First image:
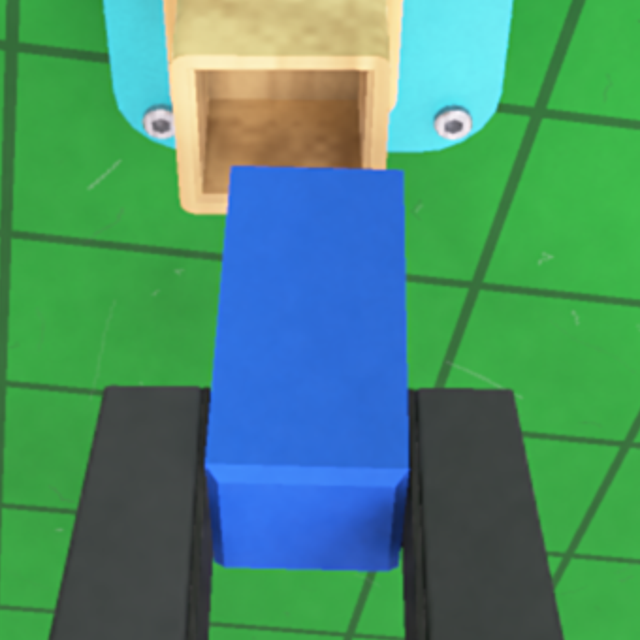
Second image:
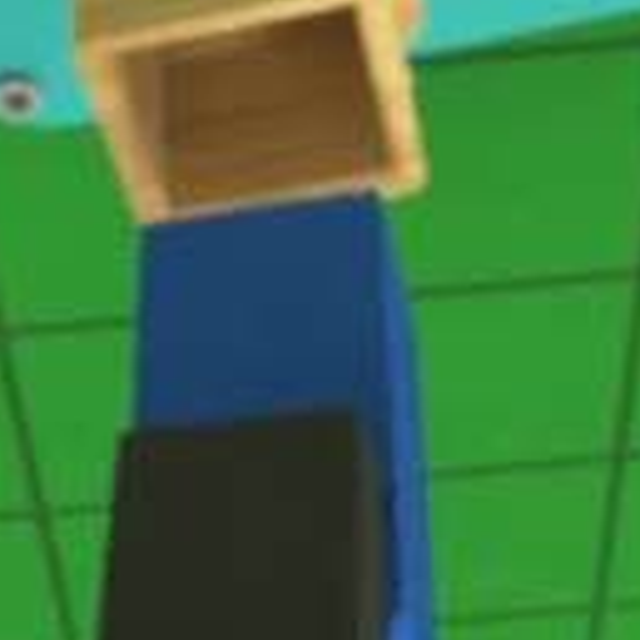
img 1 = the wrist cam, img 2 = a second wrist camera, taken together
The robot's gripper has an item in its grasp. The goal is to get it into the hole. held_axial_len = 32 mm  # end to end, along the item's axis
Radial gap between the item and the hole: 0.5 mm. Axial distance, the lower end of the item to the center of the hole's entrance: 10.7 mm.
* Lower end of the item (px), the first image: (316, 216)
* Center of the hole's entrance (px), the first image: (281, 138)
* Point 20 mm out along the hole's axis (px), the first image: (279, 292)
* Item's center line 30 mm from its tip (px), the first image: (307, 505)
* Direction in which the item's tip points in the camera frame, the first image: [0.02, -0.75, 0.66]
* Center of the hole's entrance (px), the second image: (258, 120)
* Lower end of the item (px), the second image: (283, 272)
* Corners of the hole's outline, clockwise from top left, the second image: (109, 60), (355, 9), (395, 175), (169, 220)
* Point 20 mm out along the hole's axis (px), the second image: (283, 354)
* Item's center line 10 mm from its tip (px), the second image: (285, 394)
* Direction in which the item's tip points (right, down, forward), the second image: [-0.02, -0.75, 0.66]
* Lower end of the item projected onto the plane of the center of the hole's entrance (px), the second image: (270, 152)
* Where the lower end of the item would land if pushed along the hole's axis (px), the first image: (316, 137)

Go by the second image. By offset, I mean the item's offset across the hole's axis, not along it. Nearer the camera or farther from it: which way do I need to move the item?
Nearer the camera.

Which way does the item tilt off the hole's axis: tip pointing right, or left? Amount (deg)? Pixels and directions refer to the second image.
Right, 4°

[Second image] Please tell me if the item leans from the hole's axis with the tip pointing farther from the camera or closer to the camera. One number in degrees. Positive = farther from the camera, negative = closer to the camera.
1

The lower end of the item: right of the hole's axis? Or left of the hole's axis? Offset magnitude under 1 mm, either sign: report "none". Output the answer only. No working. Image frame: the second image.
none

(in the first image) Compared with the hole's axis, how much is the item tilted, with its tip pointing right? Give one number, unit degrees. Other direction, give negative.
2

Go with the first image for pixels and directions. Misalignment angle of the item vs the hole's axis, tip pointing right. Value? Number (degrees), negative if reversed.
2

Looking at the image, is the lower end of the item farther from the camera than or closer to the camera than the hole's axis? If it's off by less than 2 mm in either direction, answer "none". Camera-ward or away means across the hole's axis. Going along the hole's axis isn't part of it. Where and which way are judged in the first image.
none
